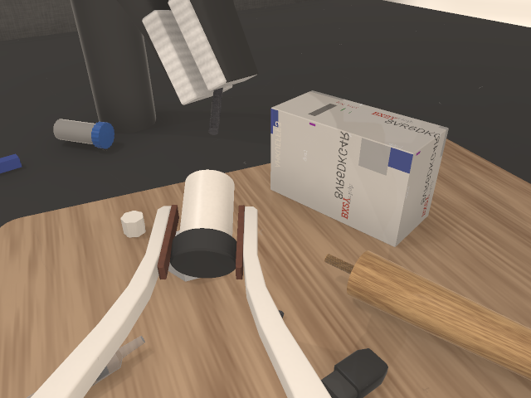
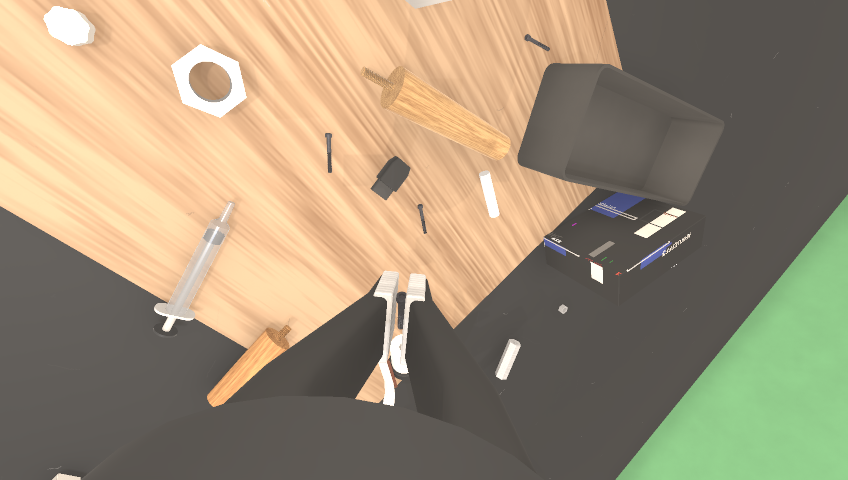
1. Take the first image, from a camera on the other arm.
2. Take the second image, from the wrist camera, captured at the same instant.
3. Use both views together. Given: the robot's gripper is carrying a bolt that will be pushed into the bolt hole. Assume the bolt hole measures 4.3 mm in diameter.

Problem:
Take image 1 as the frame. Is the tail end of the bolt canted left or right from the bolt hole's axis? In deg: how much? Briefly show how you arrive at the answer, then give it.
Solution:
Tip at (213, 132)
10 mm back along its center line: (216, 107)
If it were straight, that would be at (215, 108)
The difference has a component of 1.0 px right
At about 3.24 px/mm, that's 1.0 / 3.24 = 0.3 mm
Its tail end leans asin(0.3 / 10) = 2° that way, so its tip points left
Answer: Right, 2°
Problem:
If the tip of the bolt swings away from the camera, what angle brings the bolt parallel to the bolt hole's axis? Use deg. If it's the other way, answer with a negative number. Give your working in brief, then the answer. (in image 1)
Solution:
Tip at (213, 132)
10 mm back along its center line: (216, 107)
If it were straight, that would be at (215, 108)
The difference has a component of 0.7 px closer to the camera
At about 2.32 px/mm, that's 0.7 / 2.32 = 0.3 mm
Its tail end leans asin(0.3 / 10) = 2° that way, so its tip points farther from the camera
Answer: -2
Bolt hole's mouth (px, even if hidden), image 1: (209, 184)
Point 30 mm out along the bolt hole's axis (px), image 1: (215, 105)
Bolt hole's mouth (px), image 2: (403, 346)
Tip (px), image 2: (400, 326)
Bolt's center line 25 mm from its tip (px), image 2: (401, 298)
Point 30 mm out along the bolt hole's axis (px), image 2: (402, 318)
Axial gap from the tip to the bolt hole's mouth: 20.1 mm
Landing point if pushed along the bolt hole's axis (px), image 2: (401, 345)
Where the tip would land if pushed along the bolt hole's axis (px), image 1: (209, 187)
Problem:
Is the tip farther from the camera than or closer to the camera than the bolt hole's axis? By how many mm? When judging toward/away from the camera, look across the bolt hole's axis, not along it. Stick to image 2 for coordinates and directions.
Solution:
Farther, 0.9 mm
